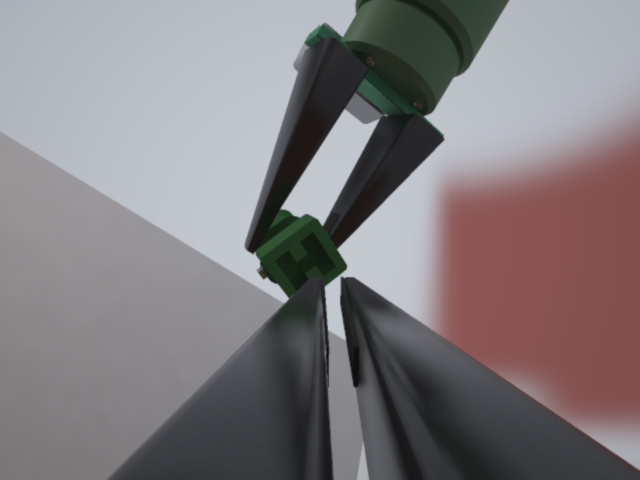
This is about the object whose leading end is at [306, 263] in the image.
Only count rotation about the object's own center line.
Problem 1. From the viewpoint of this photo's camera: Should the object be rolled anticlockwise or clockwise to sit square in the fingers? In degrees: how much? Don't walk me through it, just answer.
Anticlockwise, 24 degrees
